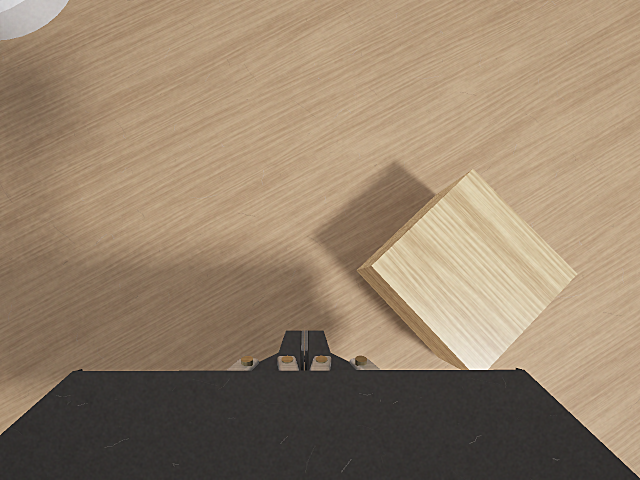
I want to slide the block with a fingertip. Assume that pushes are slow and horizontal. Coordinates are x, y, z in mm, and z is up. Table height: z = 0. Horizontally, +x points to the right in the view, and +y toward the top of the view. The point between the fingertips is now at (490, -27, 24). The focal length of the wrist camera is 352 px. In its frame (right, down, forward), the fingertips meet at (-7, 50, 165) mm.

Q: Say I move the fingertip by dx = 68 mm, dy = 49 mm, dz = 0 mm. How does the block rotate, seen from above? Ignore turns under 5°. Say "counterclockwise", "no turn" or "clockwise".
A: clockwise

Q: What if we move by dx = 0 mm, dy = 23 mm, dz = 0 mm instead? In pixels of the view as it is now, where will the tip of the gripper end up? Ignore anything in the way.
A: (304, 297)

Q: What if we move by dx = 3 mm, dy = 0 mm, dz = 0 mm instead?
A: (310, 346)

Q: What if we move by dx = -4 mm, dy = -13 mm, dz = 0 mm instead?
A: (296, 375)

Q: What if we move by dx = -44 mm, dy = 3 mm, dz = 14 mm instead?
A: (202, 346)
